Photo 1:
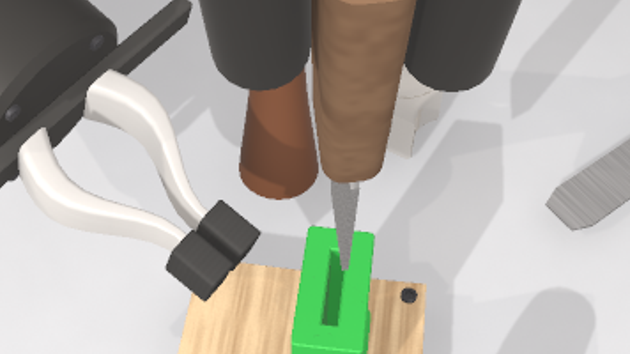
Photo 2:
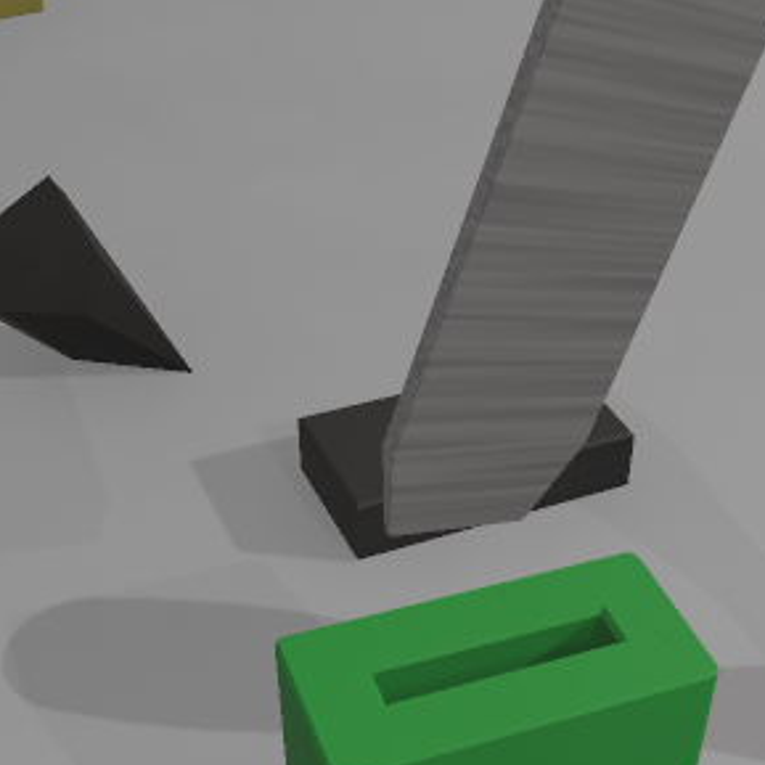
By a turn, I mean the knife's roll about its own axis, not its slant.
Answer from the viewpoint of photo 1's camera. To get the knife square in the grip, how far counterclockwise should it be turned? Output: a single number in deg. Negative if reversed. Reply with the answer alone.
-7
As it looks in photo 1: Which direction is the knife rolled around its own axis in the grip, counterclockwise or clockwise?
counterclockwise
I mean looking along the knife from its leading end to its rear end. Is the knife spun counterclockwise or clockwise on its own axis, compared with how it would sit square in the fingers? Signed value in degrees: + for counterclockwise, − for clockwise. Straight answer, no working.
-7
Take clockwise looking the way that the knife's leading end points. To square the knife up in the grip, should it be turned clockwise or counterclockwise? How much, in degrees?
clockwise, 7 deg
